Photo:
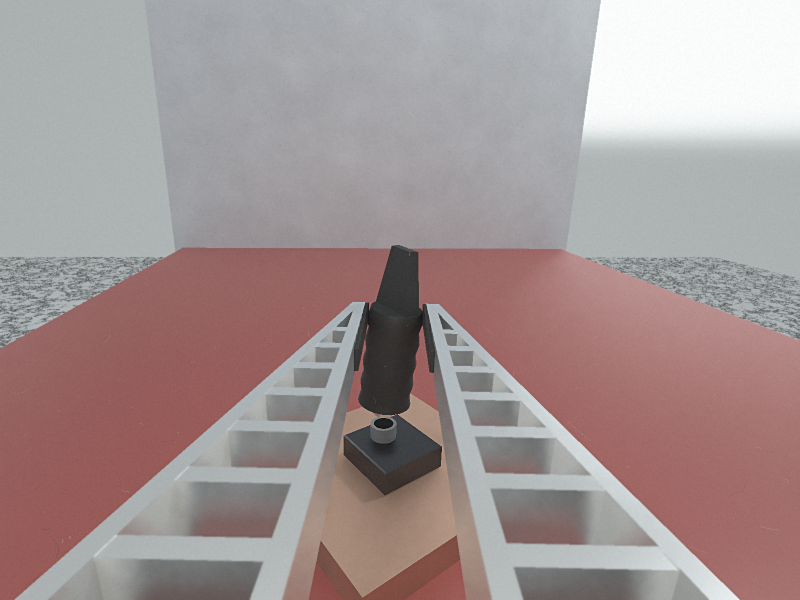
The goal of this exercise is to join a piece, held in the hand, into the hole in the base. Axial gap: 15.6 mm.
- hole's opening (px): x=383, y=423
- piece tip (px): x=382, y=412
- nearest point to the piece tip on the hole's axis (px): x=384, y=390
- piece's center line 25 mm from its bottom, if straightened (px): x=383, y=352
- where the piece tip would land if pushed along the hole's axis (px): x=382, y=447
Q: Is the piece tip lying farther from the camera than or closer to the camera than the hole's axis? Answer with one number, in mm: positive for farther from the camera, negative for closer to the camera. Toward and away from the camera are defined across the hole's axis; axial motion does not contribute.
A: -16.9
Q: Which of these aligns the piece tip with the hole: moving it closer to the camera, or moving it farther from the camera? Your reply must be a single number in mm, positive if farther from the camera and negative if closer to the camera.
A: 16.9
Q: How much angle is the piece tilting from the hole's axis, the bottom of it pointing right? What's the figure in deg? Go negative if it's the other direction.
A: -6
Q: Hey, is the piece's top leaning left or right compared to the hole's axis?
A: right
